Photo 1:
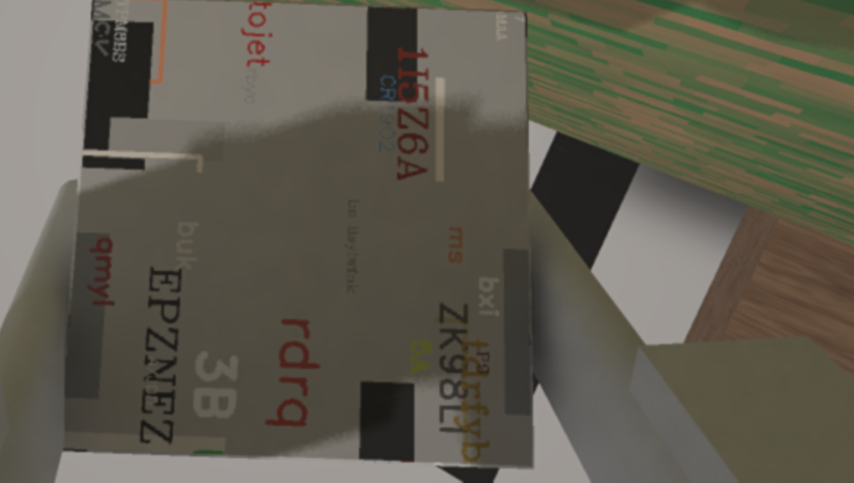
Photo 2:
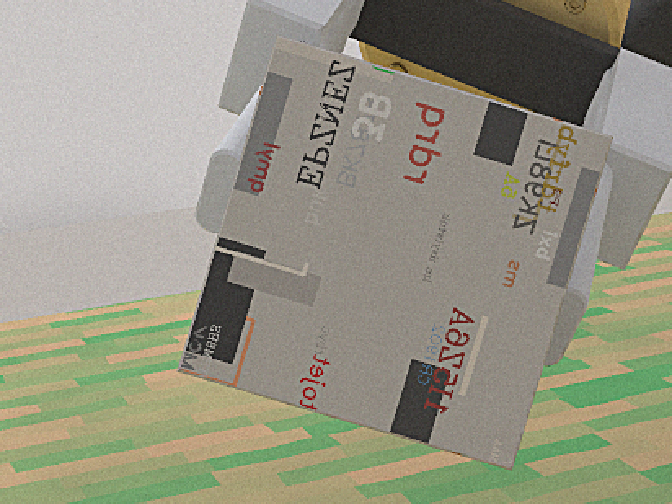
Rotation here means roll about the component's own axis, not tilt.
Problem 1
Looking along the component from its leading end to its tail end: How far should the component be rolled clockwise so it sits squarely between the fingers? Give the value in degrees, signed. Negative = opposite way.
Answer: 5
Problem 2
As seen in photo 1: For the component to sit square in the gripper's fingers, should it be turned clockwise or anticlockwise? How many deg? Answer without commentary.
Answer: anticlockwise, 5°
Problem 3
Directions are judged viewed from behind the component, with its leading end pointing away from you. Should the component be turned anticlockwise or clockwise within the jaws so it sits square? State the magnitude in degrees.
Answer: anticlockwise, 5°
